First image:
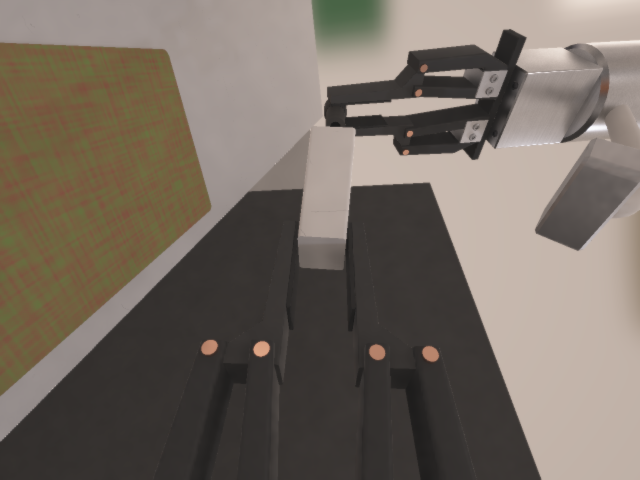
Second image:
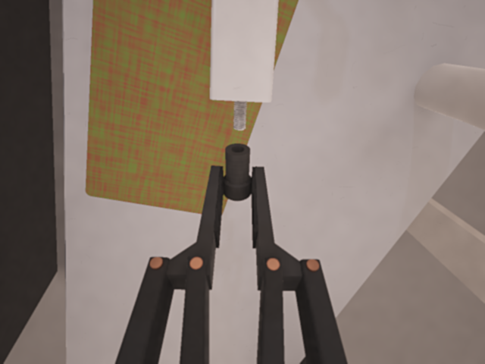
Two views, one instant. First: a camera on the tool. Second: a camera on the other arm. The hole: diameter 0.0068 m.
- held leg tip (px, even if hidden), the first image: x=333, y=134
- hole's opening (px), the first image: x=335, y=126
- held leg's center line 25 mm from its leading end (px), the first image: x=331, y=155
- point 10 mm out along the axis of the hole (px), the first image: x=335, y=134
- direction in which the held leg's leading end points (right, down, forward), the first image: [0.08, -0.70, 0.71]
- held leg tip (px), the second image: x=239, y=128
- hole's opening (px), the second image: x=237, y=149
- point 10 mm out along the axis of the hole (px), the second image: x=237, y=130
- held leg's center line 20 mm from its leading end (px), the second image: x=241, y=84
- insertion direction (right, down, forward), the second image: [-0.02, 0.81, 0.59]
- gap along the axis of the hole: 11.0 mm
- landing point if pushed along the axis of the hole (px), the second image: x=239, y=148
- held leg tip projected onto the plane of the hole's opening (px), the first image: x=333, y=125
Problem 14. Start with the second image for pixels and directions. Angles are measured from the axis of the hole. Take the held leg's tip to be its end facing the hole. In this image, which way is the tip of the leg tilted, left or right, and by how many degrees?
Left, 2 degrees
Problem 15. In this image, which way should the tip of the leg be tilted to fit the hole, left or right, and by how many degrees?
Right, 2 degrees
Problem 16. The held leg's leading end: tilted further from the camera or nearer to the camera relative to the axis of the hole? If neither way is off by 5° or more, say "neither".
neither
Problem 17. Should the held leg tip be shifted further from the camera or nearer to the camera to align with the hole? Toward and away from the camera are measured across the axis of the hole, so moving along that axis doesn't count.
nearer
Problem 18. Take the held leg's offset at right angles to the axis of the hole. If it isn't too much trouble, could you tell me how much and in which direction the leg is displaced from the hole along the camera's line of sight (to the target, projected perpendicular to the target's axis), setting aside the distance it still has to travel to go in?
1.0 mm away from the camera
